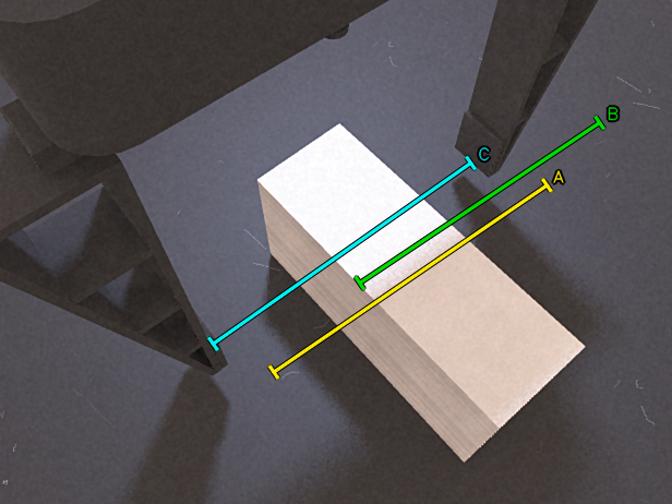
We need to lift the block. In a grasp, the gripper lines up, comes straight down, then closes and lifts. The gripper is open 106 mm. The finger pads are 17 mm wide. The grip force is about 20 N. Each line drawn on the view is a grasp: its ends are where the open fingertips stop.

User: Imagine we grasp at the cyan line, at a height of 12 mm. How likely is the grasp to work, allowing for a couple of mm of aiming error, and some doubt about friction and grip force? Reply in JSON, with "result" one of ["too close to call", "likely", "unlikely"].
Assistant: {"result": "likely"}
